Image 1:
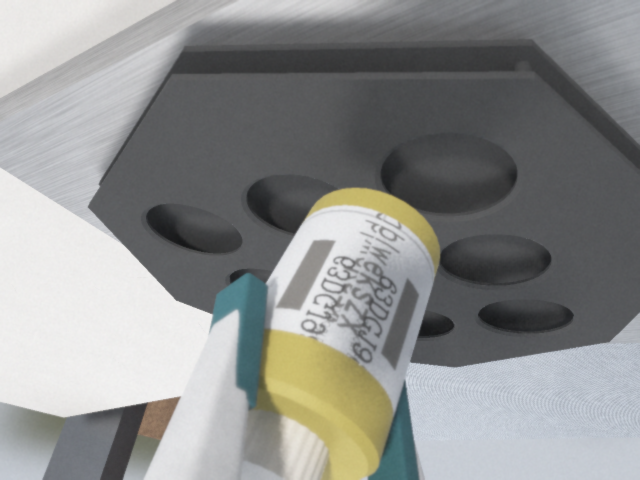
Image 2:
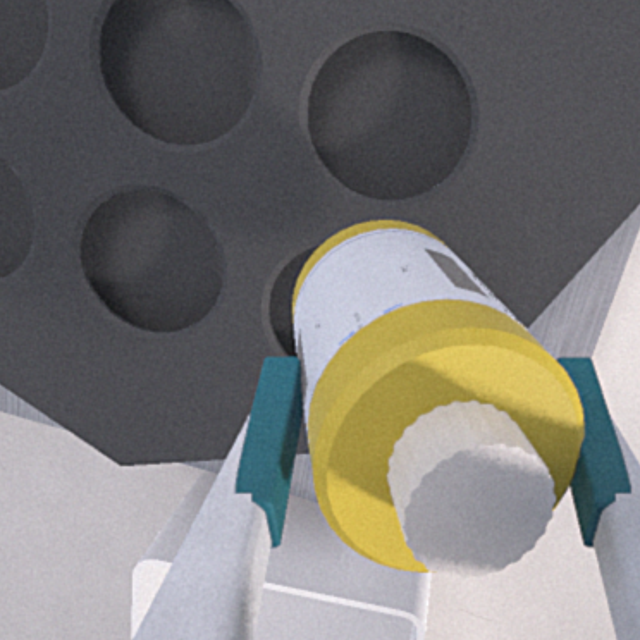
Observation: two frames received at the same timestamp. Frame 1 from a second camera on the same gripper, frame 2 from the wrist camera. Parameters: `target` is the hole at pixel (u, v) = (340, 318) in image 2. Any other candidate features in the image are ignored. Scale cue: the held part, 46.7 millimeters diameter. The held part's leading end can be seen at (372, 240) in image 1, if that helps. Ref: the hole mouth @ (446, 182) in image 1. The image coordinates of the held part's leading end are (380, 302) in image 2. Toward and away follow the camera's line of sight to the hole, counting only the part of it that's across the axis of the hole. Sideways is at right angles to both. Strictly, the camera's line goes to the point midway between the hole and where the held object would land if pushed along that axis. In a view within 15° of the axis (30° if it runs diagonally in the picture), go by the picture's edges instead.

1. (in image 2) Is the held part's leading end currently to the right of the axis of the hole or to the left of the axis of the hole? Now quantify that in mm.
Right, 8.3 mm
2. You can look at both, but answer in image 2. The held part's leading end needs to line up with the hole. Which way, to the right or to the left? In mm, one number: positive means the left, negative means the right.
8.3
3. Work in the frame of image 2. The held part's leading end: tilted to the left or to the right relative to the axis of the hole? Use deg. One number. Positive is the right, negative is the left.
-17
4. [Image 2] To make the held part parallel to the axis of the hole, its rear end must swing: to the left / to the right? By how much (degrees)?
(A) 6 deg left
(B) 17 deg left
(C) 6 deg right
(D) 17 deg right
B
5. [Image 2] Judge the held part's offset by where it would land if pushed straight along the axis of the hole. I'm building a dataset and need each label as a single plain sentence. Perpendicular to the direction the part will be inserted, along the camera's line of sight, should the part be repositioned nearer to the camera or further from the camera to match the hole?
It should be repositioned further from the camera.
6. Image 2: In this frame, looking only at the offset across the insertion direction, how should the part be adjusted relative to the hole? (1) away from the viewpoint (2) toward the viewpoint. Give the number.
1
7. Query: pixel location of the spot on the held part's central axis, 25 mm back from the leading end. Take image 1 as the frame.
(348, 293)
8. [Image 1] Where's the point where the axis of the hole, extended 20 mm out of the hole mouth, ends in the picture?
(444, 228)
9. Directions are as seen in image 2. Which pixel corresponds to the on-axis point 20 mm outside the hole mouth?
(326, 343)
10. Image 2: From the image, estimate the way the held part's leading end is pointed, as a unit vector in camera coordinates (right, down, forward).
[-0.21, -0.30, 0.93]
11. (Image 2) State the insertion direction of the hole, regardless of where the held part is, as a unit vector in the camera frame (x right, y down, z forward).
[0.11, -0.29, 0.95]
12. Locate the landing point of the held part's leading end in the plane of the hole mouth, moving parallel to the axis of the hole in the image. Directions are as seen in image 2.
(394, 270)
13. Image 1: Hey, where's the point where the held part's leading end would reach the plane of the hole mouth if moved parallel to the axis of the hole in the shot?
(380, 173)
